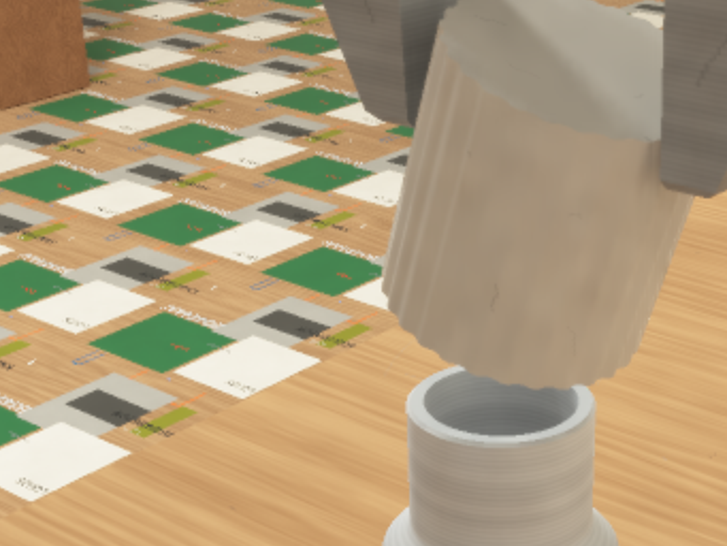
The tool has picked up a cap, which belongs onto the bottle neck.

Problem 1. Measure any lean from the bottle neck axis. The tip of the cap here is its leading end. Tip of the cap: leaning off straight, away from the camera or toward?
Away
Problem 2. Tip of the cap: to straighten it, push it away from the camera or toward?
Toward
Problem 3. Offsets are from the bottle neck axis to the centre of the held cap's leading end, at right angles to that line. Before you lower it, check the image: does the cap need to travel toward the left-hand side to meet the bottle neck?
Yes
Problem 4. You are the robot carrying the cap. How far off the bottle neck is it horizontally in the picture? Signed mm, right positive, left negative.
+1.0 mm
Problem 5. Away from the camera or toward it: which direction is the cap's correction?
Away from the camera.
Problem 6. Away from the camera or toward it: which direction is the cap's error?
Toward the camera.
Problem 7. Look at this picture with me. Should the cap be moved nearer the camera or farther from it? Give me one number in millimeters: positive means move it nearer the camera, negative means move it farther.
-5.3 mm
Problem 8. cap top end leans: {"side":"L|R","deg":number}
{"side":"R","deg":14}
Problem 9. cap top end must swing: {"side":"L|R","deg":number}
{"side":"L","deg":14}
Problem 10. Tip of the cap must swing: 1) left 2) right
2
